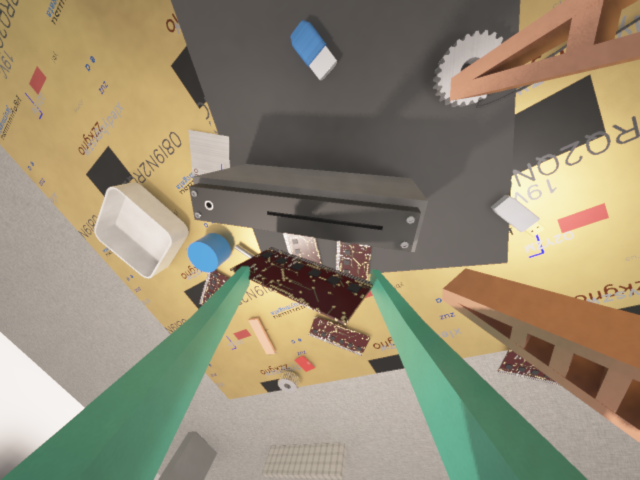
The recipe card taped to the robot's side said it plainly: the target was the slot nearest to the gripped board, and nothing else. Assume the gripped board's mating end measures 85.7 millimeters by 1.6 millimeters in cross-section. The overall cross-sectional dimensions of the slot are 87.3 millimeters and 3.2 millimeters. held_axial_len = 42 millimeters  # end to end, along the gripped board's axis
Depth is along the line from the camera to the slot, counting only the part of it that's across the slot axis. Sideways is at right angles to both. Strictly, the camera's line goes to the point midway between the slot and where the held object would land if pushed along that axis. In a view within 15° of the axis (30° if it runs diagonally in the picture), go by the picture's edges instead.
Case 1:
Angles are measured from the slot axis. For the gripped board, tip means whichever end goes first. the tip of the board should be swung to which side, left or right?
left
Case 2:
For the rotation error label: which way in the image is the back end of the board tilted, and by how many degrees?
Left, 17.5°
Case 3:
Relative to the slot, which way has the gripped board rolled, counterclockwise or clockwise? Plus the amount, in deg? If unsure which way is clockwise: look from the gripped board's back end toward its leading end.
counterclockwise, 1.3°
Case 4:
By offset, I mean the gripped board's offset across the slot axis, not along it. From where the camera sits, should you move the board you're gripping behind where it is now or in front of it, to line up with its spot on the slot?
In front
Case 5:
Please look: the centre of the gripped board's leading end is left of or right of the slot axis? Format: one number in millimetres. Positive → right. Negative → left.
11.7
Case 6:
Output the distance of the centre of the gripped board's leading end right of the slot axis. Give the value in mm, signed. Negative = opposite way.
11.7
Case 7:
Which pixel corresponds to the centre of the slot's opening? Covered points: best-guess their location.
[321, 220]
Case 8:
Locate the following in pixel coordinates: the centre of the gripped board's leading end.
[316, 263]
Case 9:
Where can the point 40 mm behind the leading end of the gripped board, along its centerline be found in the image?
[280, 291]
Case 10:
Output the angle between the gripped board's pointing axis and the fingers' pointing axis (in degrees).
33.4°
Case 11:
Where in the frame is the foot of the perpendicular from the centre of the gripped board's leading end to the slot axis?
[316, 229]
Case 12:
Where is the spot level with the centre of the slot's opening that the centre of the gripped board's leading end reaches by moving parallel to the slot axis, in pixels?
[322, 252]
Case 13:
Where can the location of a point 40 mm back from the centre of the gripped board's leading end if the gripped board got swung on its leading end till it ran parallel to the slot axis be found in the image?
[300, 298]
